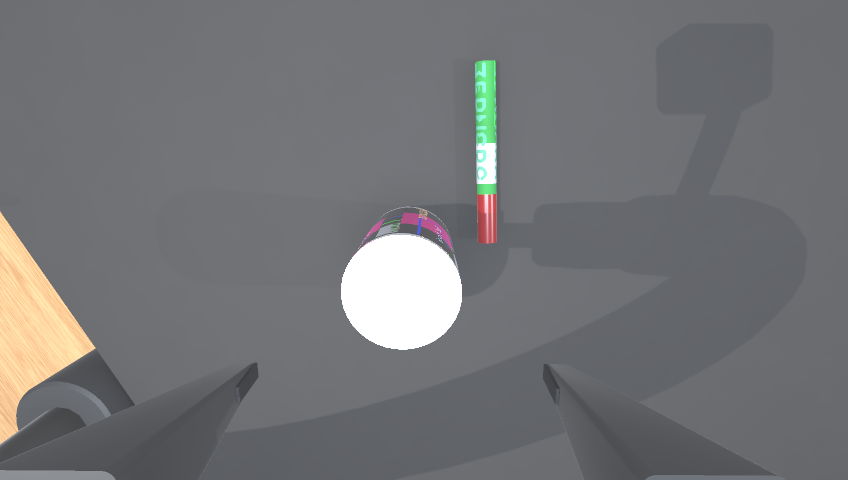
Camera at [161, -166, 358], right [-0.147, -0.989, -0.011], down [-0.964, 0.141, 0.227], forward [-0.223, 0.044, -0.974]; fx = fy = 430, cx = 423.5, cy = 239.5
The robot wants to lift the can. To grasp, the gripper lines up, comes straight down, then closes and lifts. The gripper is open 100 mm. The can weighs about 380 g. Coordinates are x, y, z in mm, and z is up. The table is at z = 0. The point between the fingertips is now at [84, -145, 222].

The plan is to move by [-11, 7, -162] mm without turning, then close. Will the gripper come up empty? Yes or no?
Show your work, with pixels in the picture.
Open fingertips: [338, 268] and [476, 268]
Their height above the table: 59 mm
Way in: clear.
The fingers overlap it by 51 mm from their tips.
Width at the pads: 73 mm
Once gripped, the pads press on it head-on.
Weight: about 380 g
Center of mass: [406, 267], 1 mm horizontally from the middle of where it's gripped
The pads can hold that.
Answer: No

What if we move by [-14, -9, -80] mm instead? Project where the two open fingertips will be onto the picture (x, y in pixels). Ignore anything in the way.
[337, 313] and [524, 313]

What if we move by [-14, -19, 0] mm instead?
[319, 396] and [600, 398]

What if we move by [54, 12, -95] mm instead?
[280, 191] and [466, 191]
